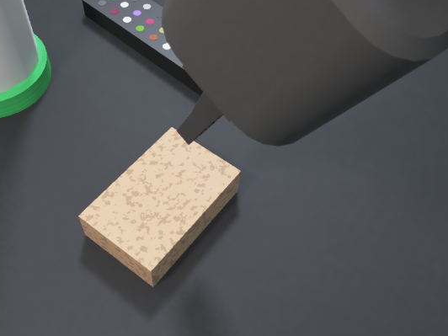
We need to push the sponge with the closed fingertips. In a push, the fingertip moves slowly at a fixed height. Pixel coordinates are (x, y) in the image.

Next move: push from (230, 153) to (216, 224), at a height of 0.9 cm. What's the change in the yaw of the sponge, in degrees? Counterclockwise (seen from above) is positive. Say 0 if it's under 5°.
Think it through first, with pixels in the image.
In the image, it goes mostly down.
The center of mass is at (162, 202).
The push's line passes right of the center of mass.
Pushing down, right of the center of mass, turns it clockwise.
Answer: -39
